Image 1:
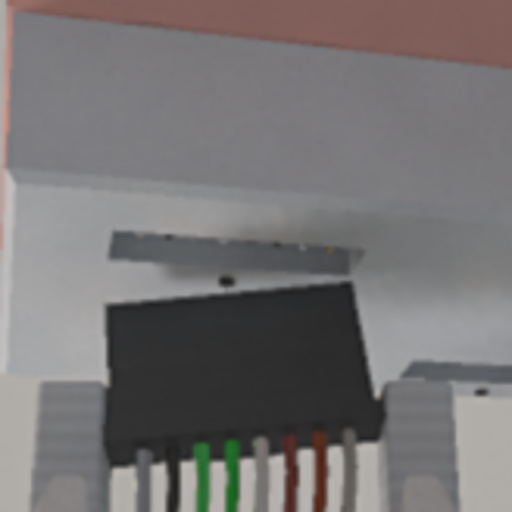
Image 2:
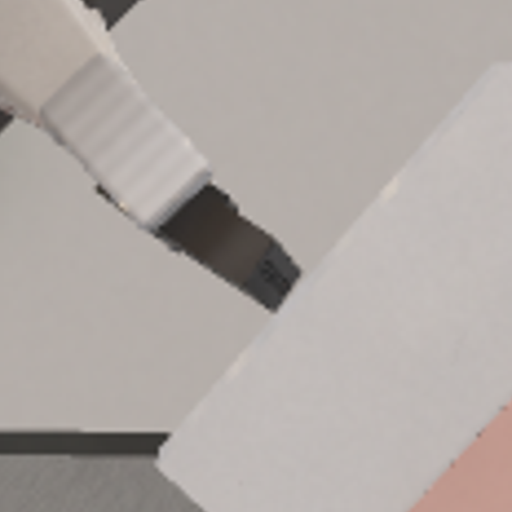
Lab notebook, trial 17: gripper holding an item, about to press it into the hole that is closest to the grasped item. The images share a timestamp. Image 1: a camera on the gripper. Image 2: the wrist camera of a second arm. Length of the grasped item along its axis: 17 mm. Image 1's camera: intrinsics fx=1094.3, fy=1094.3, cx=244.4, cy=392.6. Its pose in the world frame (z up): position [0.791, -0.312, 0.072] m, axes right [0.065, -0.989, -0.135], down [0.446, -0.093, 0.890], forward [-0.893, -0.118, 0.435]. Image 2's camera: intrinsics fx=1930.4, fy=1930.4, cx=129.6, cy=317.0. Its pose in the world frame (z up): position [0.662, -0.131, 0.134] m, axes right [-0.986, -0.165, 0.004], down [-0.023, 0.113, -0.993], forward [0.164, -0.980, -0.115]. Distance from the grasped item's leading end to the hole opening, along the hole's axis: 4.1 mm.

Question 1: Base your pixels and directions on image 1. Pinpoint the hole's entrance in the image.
(237, 254)
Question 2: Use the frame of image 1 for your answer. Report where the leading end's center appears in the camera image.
(229, 305)
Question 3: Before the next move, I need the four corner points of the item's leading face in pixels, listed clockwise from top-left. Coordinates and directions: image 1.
(103, 302), (352, 278), (348, 308), (109, 331)
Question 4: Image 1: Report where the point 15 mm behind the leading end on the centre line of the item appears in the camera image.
(243, 423)
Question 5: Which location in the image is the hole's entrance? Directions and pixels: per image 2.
(281, 336)
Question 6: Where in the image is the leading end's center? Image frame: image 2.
(276, 279)
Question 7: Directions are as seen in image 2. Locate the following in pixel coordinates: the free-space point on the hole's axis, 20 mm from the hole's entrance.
(135, 205)
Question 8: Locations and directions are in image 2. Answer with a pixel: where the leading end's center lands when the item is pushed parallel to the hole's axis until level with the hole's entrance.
(307, 306)
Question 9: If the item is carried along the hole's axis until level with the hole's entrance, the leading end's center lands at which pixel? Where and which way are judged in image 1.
(227, 272)
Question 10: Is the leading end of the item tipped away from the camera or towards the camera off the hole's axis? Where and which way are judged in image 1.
Away
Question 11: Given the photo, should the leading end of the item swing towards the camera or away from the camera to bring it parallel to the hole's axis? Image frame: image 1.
Towards
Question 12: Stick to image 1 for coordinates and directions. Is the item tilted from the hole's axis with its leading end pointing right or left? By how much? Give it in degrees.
Left, 3.6°
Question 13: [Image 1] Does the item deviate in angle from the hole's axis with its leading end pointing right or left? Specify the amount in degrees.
Left, 3.6°
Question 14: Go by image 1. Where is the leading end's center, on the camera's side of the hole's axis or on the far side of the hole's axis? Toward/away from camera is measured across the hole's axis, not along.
Far side
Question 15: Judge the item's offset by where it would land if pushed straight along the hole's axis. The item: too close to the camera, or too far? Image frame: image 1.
Too far
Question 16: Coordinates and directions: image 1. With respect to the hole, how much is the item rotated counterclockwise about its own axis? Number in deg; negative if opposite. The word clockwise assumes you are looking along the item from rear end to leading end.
12.5
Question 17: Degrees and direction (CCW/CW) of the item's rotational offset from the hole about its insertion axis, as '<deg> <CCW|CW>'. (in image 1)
12.5 CCW
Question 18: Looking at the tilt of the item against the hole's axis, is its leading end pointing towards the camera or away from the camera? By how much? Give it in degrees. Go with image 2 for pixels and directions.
Towards, 3.5°
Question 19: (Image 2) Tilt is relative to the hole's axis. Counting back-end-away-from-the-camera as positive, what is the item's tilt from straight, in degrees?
3.5 degrees
